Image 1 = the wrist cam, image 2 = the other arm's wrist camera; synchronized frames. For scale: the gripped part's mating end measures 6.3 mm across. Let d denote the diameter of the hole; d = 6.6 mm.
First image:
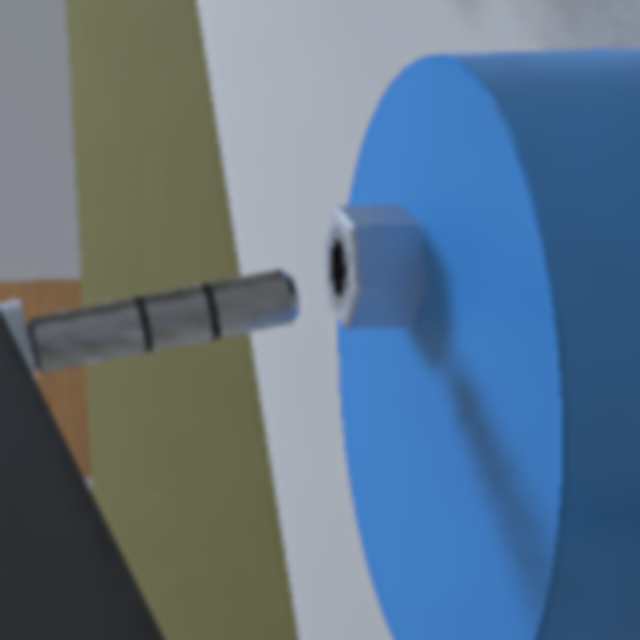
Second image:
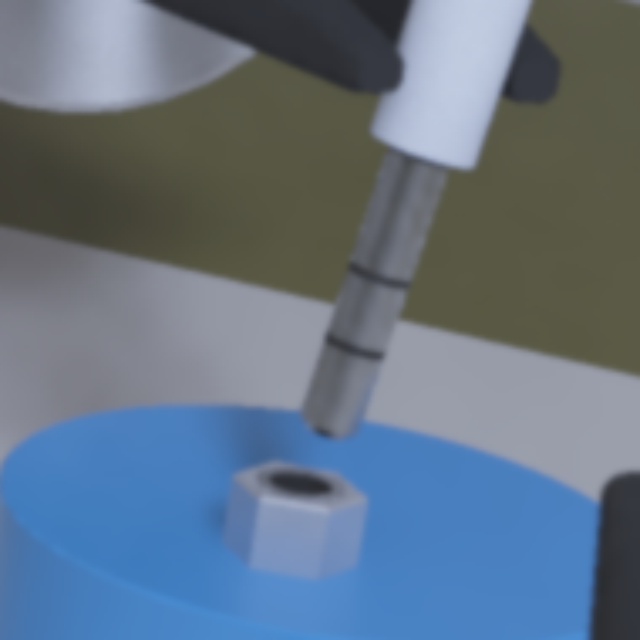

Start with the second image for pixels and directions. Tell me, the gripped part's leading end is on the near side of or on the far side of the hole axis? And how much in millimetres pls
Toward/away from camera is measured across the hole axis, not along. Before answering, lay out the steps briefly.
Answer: The second image: tip at (325, 432), hole at (300, 484)
The first image: tip at (294, 294), hole at (338, 267)
Let g be the gap along the axis, d the offset away from the second image's camera, and s the offset to the right in the second image
s ≈ 1.7 mm
In the second image it looks 5.5 mm out along the axis: 0.95 g + 0.32 d = 5.5
In the first image it looks 2.8 mm across the axis (down is positive): 0.74 d + 0.67 s = 2.8
Solving: g = 5.0 mm, d = 2.2 mm
Answer: 2.2 mm to the far side
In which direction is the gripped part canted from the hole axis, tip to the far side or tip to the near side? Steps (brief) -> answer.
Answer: If it were straight, the gripped part would be seen about 72° from end-on
It's seen about 77° from end-on
Its tail end leans 77 - 72 = 5° to the far side, so its tip points to the near side
Answer: Near side
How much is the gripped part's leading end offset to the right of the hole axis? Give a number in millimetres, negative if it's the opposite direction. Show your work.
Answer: Tip at (325, 432), hole at (300, 484)
Gap along the axis ≈ 5.1 mm
Pushed straight in, it lands at (318, 479)
Its miss has a component of 16.7 px right
Scale that way ≈ 9.87 px/mm
Offset = 16.7 / 9.87 = 1.7 mm
Answer: 1.7
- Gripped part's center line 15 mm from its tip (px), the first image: (160, 320)
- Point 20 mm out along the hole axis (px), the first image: (158, 273)
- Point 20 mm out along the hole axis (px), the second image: (331, 292)
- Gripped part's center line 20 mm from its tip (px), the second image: (389, 244)
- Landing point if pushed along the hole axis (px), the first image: (340, 293)
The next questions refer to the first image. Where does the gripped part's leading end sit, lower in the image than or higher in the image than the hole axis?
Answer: Lower
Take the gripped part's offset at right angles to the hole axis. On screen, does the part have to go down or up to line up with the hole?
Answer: Up
